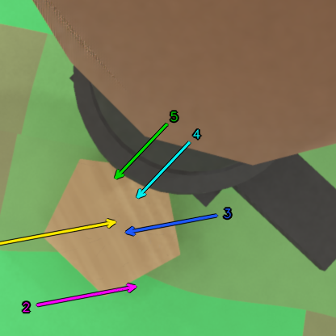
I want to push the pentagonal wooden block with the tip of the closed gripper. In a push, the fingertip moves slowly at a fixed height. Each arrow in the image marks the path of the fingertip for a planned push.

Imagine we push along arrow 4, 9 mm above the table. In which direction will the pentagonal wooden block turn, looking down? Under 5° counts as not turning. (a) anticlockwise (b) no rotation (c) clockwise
b
